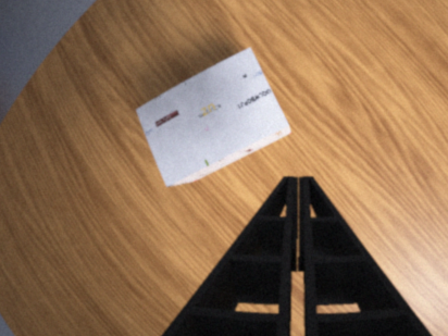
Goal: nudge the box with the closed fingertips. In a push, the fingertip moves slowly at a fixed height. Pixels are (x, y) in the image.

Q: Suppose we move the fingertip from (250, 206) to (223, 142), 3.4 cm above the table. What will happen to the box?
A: It slides along with almost no turn.
